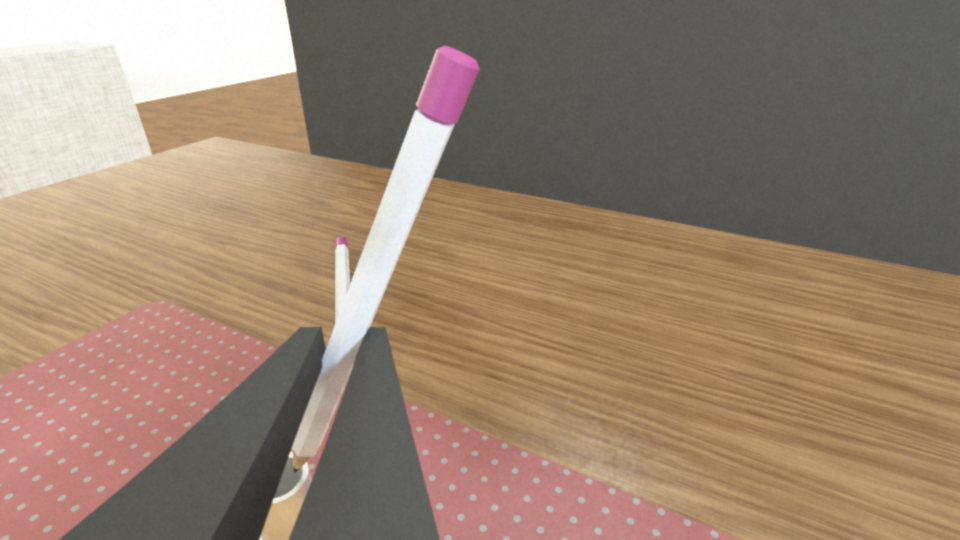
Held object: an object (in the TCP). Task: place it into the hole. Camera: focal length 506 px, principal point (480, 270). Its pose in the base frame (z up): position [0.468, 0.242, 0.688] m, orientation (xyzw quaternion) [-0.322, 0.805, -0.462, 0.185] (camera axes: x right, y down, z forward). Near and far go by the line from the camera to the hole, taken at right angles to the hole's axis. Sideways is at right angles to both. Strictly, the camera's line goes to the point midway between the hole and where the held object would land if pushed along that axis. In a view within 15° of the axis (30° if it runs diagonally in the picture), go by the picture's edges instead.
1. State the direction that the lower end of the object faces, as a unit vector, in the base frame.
[0.29, 0.29, -0.91]
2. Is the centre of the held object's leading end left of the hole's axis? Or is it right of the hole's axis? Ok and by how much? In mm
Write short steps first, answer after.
Lower end at (295, 471), hole at (276, 476)
Gap along the axis ≈ 1.3 mm
Pushed straight in, it lands at (295, 474)
Its miss has a component of 19.4 px right
Scale that way ≈ 3.54 px/mm
Offset = 19.4 / 3.54 = 5.5 mm
Final answer: 5.5 mm right
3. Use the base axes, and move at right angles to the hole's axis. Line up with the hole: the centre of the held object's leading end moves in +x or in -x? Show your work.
Move right ≈ -5.5 mm, along [-0.28, -0.96, 0.00]
Move away from the camera ≈ 2.2 mm, along [0.96, -0.28, 0.00]
x: -5.5 × -0.28 + 2.2 × 0.96 = 3.7 mm
Final answer: +x
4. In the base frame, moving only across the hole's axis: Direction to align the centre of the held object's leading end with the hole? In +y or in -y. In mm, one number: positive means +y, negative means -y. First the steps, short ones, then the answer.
Move right ≈ -5.5 mm, along [-0.28, -0.96, 0.00]
Move away from the camera ≈ 2.2 mm, along [0.96, -0.28, 0.00]
y: -5.5 × -0.96 + 2.2 × -0.28 = 4.7 mm
Final answer: 4.7
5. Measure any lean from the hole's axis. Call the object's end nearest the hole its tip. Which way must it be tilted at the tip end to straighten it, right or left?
right
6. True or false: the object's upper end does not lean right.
false
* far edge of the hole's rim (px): (271, 458)
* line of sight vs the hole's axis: 42°
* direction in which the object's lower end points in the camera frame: [-0.41, 0.79, 0.45]
